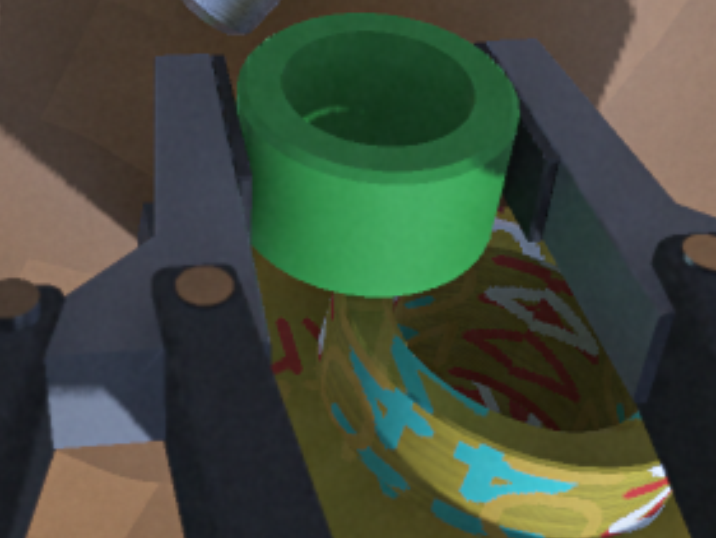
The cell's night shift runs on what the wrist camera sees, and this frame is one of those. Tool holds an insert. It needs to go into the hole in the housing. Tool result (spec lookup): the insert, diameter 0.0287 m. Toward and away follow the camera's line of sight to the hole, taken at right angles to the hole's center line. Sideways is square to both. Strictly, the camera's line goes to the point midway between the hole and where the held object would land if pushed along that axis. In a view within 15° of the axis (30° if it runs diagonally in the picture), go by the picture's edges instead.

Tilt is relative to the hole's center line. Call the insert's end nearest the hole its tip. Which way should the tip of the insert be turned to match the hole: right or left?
Left
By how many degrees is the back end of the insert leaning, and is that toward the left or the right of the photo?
6°, toward the left.
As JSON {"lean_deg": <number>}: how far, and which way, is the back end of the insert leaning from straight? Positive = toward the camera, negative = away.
{"lean_deg": 9}
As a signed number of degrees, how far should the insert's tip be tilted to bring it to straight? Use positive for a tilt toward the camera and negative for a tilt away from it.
+9°
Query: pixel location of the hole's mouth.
[526, 316]
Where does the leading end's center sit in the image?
[361, 200]
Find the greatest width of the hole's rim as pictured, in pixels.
278
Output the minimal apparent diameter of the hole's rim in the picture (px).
158
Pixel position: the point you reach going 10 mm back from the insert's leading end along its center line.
[371, 130]
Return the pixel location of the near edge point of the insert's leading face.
[322, 288]
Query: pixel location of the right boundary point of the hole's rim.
[659, 367]
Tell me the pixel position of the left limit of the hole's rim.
[401, 267]
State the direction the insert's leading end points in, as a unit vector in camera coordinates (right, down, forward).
[-0.02, 0.78, 0.62]
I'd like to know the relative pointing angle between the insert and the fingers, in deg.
85
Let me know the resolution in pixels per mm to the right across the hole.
9.5
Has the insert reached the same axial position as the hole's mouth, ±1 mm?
No
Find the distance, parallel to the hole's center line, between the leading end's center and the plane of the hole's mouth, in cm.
0.7 cm
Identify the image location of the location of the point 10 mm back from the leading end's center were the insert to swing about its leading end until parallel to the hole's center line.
[384, 125]
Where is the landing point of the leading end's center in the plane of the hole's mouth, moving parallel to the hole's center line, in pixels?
[346, 248]
